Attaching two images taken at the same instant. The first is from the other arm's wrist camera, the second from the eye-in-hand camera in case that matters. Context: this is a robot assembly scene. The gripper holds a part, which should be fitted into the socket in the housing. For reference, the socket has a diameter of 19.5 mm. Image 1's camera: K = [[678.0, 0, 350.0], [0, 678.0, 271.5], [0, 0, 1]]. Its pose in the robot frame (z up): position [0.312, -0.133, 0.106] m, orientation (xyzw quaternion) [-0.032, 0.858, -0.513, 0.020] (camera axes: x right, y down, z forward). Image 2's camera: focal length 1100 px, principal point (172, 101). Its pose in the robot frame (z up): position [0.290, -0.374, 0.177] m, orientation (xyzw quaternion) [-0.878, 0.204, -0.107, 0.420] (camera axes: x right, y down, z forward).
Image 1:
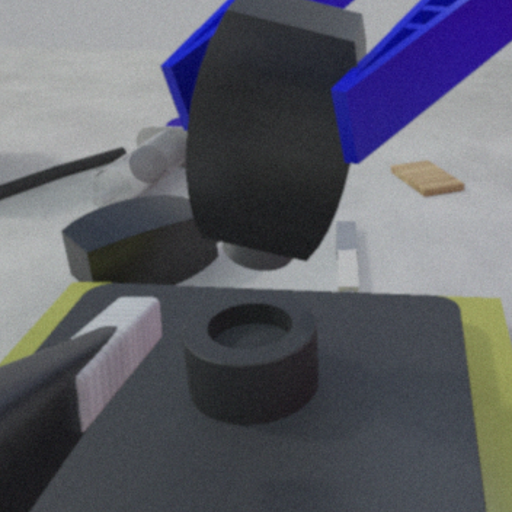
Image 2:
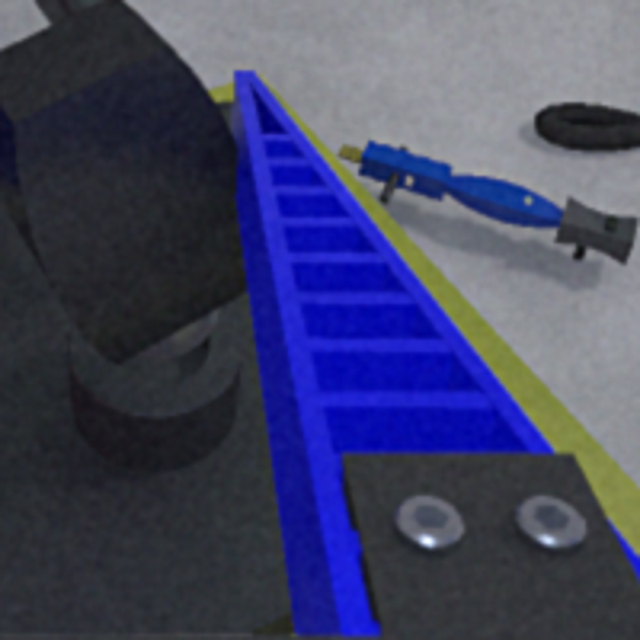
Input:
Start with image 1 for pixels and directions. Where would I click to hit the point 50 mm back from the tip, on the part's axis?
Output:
(295, 33)

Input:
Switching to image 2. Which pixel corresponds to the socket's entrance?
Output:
(155, 341)

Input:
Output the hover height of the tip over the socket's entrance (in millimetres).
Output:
15.5 mm

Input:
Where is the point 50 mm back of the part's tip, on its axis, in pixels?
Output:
(77, 78)

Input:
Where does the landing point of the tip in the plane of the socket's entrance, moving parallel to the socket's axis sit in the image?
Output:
(167, 378)

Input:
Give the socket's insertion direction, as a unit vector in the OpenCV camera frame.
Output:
[-0.02, 0.78, 0.63]

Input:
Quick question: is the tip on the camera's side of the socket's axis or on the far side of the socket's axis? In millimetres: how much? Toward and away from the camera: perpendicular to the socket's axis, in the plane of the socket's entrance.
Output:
Camera's side, 7.8 mm

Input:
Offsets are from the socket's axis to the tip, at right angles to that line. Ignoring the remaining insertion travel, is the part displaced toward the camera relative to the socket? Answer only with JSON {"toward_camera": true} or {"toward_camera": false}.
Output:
{"toward_camera": true}

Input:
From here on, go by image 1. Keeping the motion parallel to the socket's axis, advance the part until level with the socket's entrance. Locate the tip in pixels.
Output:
(263, 307)

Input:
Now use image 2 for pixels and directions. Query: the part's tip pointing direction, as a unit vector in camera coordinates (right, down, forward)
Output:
[0.24, 0.77, 0.59]

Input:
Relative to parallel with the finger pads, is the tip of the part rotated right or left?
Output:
Right

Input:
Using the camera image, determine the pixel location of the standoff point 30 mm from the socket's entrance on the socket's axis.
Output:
(156, 220)

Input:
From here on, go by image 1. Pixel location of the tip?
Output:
(259, 249)

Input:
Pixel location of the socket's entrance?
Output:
(249, 324)

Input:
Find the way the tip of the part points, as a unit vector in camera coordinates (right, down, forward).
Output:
[-0.21, 0.78, 0.59]

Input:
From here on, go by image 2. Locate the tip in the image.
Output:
(168, 318)

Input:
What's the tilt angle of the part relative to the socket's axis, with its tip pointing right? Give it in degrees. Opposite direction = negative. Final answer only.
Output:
15
